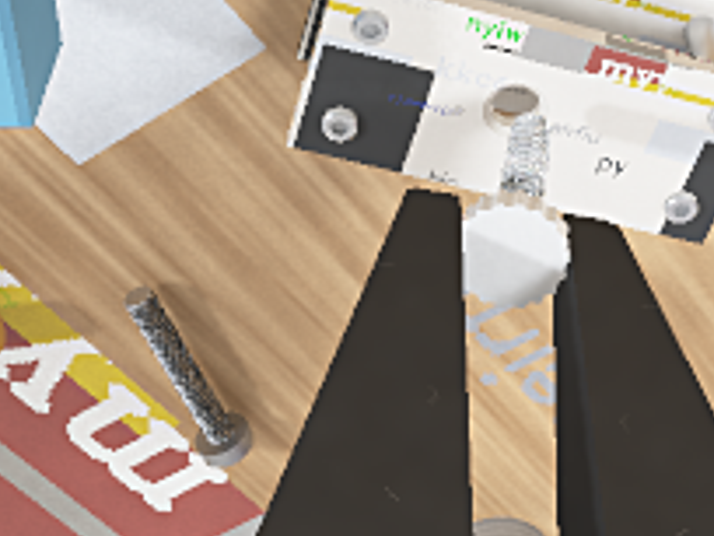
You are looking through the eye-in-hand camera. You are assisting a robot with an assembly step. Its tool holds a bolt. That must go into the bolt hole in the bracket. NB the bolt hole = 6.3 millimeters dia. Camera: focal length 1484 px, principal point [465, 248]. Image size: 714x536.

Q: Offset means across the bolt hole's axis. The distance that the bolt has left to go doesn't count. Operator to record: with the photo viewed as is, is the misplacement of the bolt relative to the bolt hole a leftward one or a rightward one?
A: Rightward

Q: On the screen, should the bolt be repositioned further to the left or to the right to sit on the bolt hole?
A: It should be repositioned further to the left.

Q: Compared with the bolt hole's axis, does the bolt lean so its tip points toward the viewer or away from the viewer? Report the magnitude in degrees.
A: 12 degrees away

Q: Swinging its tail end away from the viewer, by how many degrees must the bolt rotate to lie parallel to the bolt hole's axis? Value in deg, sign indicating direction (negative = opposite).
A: 12

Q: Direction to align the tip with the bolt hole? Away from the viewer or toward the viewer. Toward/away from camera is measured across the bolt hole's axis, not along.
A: away
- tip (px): [532, 129]
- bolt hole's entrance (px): [515, 111]
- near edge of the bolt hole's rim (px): [513, 90]
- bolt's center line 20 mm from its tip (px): [519, 201]
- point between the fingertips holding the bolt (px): [507, 216]
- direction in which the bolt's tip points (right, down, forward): [0.11, -0.46, 0.88]
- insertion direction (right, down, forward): [-0.03, -0.63, 0.78]
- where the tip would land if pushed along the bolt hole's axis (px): [528, 94]
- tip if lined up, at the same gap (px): [519, 146]
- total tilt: 14 degrees
